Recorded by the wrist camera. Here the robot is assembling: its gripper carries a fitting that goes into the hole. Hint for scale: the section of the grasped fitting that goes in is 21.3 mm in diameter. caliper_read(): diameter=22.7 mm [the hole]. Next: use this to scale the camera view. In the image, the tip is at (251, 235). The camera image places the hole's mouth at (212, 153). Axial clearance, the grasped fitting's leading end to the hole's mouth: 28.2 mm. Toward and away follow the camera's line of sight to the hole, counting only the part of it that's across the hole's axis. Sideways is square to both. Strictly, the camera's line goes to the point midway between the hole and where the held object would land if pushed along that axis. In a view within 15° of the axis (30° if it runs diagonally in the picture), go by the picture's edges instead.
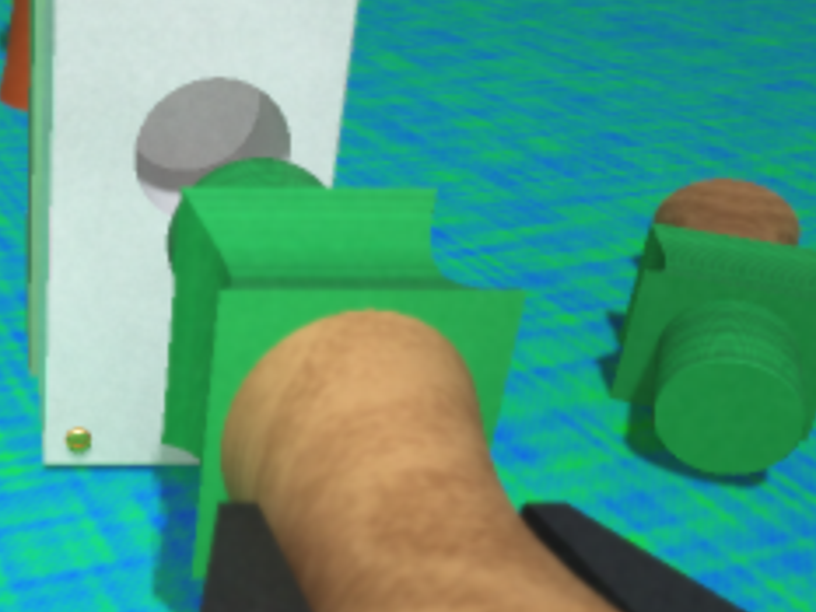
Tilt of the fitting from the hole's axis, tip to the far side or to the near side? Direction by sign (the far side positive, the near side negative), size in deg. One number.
0
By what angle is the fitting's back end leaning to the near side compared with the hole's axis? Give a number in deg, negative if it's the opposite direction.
0
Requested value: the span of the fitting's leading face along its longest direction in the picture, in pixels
166
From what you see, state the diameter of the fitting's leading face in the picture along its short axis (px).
144
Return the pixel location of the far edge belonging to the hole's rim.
(241, 217)
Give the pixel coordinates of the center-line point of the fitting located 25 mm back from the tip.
(295, 330)
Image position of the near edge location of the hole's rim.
(181, 86)
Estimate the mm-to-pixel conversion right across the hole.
7.1
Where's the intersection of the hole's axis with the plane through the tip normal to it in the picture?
(248, 231)
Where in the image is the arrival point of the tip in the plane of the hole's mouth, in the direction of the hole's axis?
(214, 156)
